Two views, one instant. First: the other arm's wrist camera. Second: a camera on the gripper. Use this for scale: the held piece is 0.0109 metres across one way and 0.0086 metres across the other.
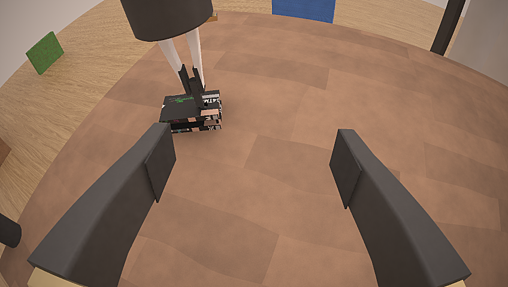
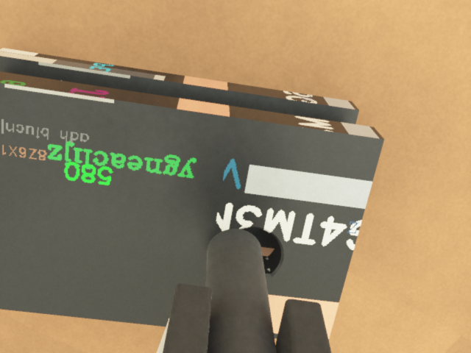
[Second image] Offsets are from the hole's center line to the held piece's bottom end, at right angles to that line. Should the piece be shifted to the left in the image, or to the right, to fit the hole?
It should be shifted to the right.
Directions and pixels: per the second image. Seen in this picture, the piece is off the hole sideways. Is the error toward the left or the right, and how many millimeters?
Toward the left, 3.2 mm
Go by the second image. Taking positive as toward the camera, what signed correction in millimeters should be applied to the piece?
-1.1 mm
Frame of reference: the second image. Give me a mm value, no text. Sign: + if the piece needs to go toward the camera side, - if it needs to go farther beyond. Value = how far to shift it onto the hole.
-1.1
